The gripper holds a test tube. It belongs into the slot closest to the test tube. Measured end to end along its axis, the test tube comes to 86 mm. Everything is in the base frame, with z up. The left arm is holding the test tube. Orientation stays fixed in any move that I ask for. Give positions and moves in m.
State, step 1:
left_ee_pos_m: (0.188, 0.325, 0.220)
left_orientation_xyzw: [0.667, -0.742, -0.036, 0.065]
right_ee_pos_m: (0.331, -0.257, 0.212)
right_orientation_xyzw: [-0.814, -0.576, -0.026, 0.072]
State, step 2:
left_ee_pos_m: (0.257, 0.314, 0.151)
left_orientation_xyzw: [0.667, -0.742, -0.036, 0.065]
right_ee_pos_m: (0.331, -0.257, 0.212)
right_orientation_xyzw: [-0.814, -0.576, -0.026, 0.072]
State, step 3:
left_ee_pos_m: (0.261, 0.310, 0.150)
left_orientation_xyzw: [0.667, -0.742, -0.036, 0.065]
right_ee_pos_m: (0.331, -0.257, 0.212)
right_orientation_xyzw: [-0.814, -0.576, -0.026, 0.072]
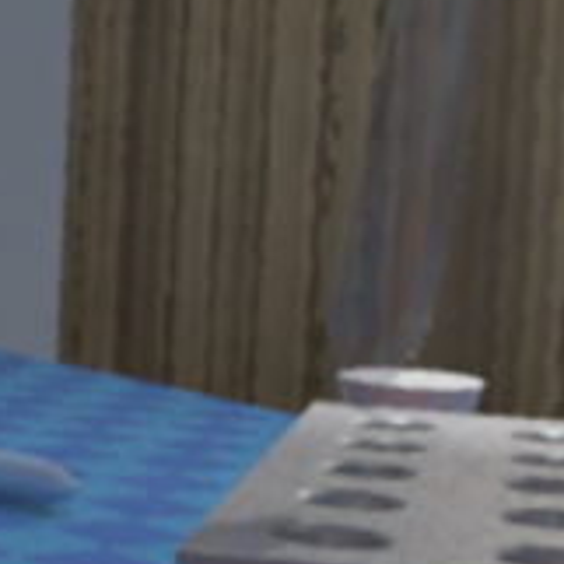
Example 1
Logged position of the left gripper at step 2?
(0.257, 0.314, 0.151)
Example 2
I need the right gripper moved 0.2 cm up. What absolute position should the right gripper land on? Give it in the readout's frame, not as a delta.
(0.331, -0.257, 0.214)
